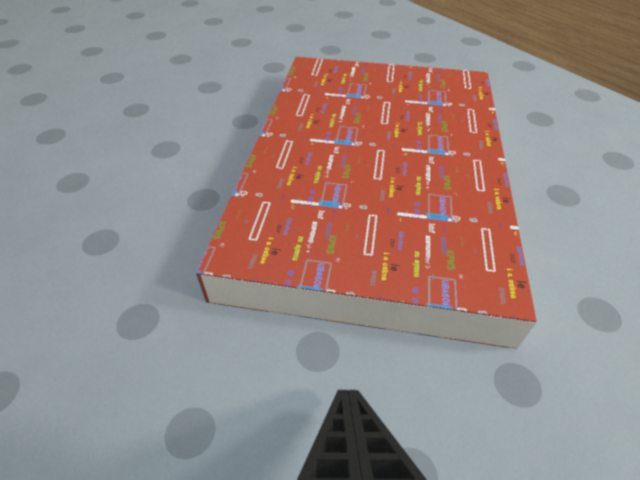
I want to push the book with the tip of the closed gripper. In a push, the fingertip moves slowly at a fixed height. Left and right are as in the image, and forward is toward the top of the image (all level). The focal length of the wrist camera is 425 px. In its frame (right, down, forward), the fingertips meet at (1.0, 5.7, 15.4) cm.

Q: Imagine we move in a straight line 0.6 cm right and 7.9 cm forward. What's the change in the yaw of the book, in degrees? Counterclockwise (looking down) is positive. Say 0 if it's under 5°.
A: 0

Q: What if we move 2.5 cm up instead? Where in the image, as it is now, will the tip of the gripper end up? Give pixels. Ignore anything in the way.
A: (351, 365)

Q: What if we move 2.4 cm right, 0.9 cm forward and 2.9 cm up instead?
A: (426, 334)

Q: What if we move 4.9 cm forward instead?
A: (342, 286)

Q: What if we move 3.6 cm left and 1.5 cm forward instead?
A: (253, 357)
